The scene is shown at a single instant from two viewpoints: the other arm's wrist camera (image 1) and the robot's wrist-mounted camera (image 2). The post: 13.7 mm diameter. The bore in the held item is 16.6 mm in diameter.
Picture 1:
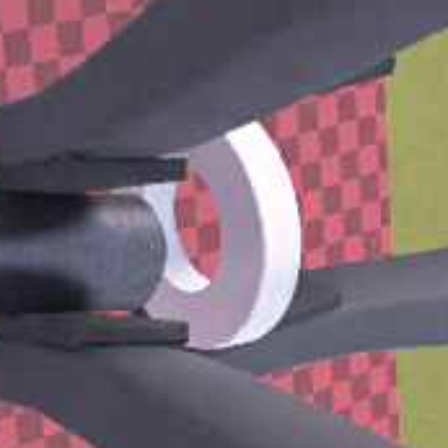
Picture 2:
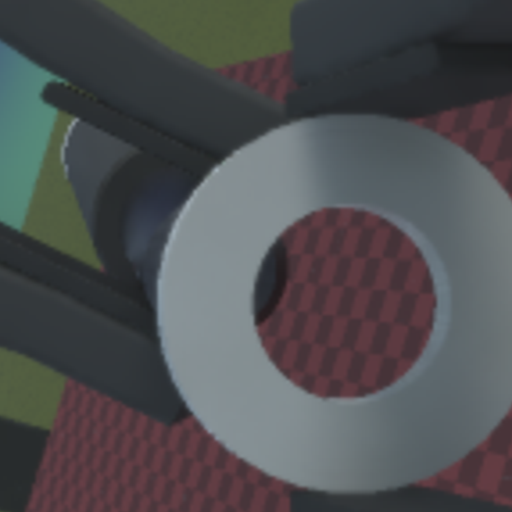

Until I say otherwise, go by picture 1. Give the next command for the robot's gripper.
Tilt the held item's back end 9° down in the image and 3° farther from the camera, pivoting on its leading end. Shift the held item 0.0030 m down in the image and 0.0086 m closer to the camera. Then push it straight on.
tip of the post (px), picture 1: (137, 251)
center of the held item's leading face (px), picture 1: (180, 226)
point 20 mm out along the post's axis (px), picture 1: (280, 250)
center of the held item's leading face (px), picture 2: (339, 303)
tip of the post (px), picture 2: (217, 271)
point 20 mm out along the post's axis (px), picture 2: (247, 308)
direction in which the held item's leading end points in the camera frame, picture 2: [0.00, 0.00, 1.00]
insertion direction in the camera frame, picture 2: [0.01, -0.17, 0.98]
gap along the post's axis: 0.0123 m
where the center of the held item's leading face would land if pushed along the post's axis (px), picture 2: (314, 281)
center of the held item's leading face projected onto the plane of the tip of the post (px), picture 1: (94, 226)
